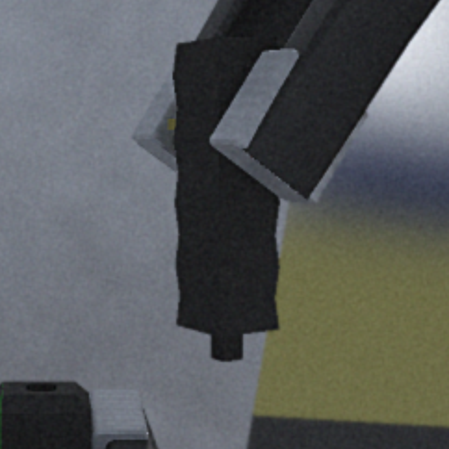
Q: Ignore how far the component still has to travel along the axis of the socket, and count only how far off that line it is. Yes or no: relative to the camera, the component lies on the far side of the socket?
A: Yes

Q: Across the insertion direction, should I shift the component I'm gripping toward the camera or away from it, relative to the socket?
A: I should shift it toward the camera.

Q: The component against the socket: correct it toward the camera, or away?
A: toward the camera

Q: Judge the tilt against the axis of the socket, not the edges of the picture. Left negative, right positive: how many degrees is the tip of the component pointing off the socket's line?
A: 2°

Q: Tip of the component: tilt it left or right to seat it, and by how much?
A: Left by 2°

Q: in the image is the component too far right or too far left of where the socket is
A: too far right

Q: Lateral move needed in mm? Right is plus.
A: -28.7 mm
